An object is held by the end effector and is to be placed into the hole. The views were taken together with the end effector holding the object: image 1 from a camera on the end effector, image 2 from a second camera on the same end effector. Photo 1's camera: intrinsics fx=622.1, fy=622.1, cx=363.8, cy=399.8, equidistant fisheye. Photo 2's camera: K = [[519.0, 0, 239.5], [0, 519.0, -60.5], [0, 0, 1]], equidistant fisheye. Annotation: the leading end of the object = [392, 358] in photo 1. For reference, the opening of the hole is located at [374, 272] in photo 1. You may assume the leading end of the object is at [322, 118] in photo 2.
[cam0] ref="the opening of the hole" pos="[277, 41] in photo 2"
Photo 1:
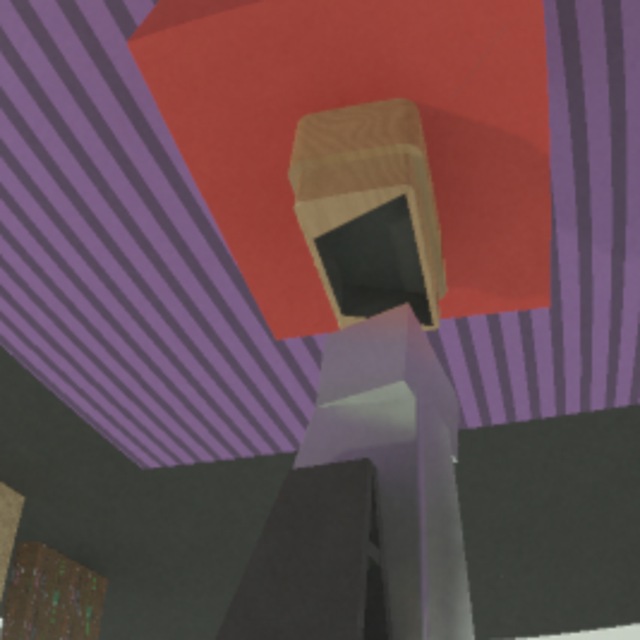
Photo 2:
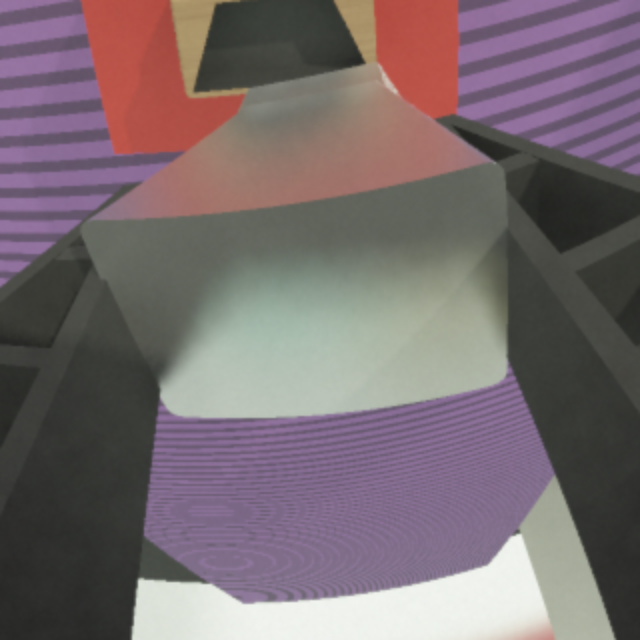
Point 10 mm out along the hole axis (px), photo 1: [374, 312]
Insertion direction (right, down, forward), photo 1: [0.02, -0.84, 0.55]
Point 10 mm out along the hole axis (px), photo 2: [279, 60]
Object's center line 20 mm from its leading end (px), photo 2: [319, 182]
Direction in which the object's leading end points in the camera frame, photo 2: [0.17, -0.06, 0.98]
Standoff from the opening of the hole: 25 mm
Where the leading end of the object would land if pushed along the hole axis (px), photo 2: [306, 58]
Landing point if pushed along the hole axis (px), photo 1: [390, 249]
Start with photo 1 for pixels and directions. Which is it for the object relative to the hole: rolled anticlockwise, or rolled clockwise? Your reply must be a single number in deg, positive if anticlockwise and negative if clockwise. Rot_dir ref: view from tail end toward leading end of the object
8
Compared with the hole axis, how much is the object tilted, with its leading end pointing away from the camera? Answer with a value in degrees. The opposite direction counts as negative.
-8
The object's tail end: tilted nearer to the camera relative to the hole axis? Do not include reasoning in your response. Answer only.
No
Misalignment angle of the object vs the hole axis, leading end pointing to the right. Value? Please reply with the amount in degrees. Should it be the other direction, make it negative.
4
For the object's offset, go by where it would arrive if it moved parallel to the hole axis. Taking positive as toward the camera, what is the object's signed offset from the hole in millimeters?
+6 mm
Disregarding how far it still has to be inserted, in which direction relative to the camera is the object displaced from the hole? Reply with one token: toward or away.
toward
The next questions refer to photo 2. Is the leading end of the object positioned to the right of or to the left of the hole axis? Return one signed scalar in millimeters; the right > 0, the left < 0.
5
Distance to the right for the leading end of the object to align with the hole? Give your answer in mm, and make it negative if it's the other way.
-5
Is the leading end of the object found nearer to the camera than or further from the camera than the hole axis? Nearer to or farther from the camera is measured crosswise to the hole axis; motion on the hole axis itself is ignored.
Further
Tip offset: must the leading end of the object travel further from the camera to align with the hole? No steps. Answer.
No
